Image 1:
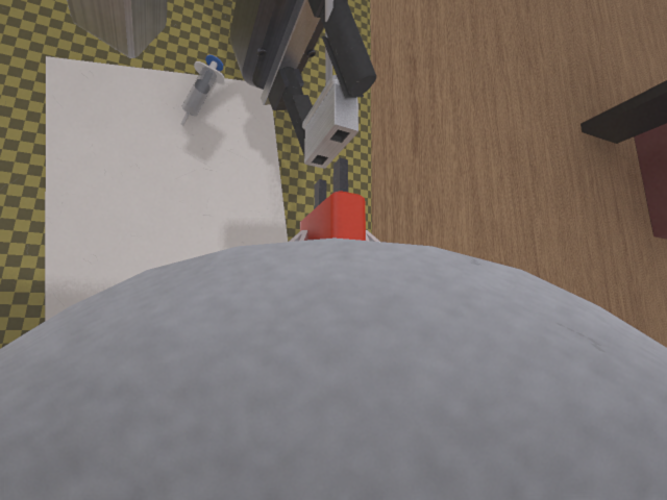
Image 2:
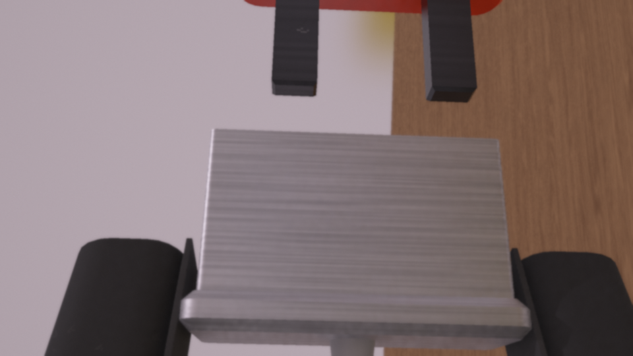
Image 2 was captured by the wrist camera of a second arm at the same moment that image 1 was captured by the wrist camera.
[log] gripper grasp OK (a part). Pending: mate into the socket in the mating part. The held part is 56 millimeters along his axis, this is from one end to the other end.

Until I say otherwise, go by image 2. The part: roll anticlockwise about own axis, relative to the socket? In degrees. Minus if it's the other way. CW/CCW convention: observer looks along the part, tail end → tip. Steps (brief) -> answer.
Across its tip, its midline runs from [271, 90] to [473, 97]
Matched to the socket, that would run from [271, 90] to [473, 97]
So it's rolled about 0°
=> 0

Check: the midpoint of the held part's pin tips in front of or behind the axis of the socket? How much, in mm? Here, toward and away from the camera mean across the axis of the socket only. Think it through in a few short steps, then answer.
Image 2: tip at [373, 93], socket at [352, 152]
Image 1: tip at [329, 172], socket at [329, 149]
Let g be the gap along the axis, d the offset away from image 2's camera, and s the offset to the right in image 2
s ≈ 2.9 mm
In image 2 it looks 8.1 mm out along the axis: 0.91 g - 0.4 d + 0.01 s = 8.1
In image 1 it looks 0.4 mm across the axis (right is positive): 0.86 d - 0.52 s = 0.4
Solving: g = 9.8 mm, d = 2.2 mm
=> Behind, 2.2 mm

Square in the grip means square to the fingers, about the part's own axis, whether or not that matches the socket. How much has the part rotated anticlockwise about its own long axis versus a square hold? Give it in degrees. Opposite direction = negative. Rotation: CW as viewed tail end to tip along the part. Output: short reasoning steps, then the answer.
Across its tip, its midline runs from [271, 90] to [473, 97]
Square in the fingers, that would run from [280, 67] to [453, 117]
So it's rolled about 25° clockwise
=> -25

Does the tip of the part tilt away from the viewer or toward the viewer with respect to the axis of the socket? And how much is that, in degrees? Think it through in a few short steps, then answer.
Tip at [373, 93]
10 mm back along its center line: [372, 33]
If it were straight, that would be at [372, 33]
The difference has a component of 0.1 px toward the viewer
At about 4.02 px/mm, that's 0.1 / 4.02 = 0.0 mm
Its tail end leans asin(0.0 / 10) = 0° that way
=> 0°

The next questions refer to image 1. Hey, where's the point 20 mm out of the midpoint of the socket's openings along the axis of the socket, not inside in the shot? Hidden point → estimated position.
[329, 189]

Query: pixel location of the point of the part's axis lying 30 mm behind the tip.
[329, 234]

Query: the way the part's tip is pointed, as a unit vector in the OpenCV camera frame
[0.00, -0.96, 0.27]

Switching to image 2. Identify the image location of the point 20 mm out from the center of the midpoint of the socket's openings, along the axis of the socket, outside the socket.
[351, 24]

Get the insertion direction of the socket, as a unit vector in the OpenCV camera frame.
[-0.02, 0.93, -0.36]

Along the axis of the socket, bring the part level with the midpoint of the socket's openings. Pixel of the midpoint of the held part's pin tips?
[374, 158]

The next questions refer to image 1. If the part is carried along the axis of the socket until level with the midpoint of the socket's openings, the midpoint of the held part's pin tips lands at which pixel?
[329, 153]
